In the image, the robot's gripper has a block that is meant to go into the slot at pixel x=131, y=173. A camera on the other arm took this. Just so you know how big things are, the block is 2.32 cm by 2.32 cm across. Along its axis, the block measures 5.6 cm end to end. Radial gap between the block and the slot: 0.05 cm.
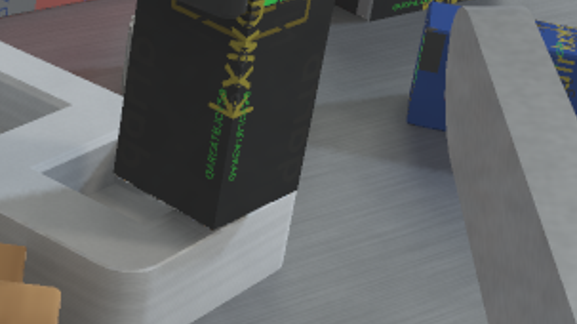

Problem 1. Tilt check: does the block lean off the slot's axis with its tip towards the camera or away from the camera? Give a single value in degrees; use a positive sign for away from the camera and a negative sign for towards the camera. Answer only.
+2

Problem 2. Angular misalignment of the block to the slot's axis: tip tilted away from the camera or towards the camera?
Away

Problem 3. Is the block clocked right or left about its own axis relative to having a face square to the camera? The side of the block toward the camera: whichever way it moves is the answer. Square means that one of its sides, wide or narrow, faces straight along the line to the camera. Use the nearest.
Left

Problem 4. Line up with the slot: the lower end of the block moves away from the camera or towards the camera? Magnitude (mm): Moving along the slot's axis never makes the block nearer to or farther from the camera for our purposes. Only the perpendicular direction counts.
Away, 9 mm

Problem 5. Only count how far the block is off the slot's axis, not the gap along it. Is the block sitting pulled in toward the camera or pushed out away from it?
Pulled in toward the camera, 9 mm.

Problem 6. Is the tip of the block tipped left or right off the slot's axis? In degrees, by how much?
0°

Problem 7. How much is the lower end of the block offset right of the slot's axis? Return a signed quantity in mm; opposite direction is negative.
+13

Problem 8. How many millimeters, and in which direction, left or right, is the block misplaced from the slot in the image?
13 mm, right

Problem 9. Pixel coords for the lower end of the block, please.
(205, 184)

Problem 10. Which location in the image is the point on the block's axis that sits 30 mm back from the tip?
(231, 30)

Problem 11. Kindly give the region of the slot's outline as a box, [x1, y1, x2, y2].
[38, 131, 223, 219]

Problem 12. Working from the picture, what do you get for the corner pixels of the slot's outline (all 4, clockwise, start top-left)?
(38, 167), (122, 131), (223, 178), (142, 219)

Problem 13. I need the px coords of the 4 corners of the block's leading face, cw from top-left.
(117, 176), (198, 143), (291, 192), (212, 231)

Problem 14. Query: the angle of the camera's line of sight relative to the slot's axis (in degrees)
63°

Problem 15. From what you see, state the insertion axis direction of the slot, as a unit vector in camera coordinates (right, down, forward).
[-0.12, 0.89, 0.43]

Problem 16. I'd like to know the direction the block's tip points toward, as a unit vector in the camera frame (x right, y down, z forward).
[-0.12, 0.88, 0.46]

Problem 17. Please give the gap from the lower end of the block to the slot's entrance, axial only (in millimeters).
4 mm

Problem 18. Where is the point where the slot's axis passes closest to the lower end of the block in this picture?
(134, 152)

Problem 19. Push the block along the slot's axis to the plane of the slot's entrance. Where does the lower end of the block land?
(201, 206)

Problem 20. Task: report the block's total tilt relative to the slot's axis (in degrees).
2°
